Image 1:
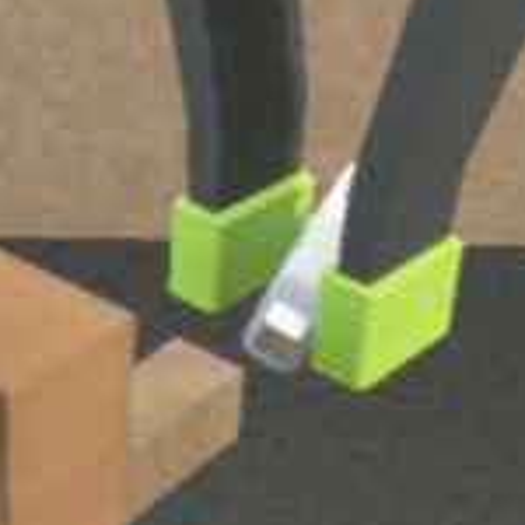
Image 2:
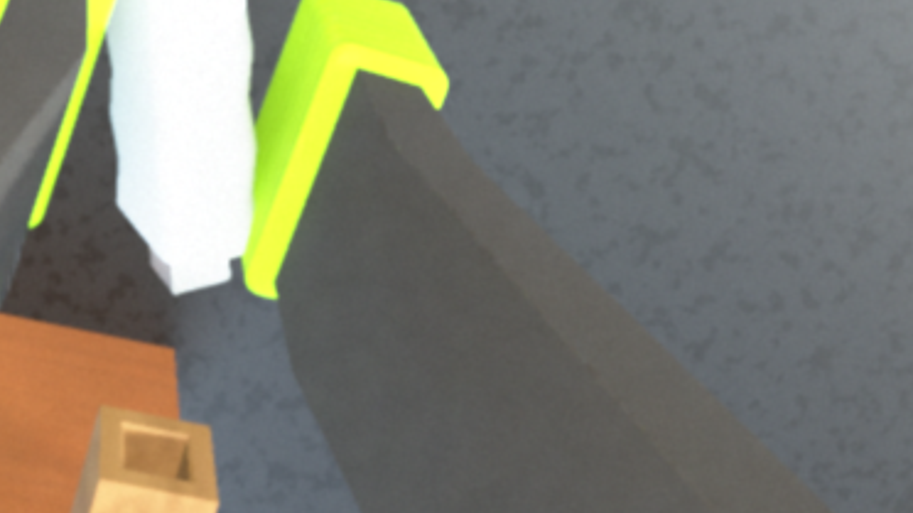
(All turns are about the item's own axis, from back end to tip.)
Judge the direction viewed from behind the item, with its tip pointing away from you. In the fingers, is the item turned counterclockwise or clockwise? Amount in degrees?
20 deg counterclockwise

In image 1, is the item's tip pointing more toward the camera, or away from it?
toward

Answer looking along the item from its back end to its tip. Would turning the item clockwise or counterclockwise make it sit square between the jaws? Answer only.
clockwise

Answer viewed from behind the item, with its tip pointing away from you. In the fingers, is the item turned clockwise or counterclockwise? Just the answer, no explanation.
counterclockwise

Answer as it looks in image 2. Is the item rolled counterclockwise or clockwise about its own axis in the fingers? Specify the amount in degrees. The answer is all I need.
20 deg counterclockwise

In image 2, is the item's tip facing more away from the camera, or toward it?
away
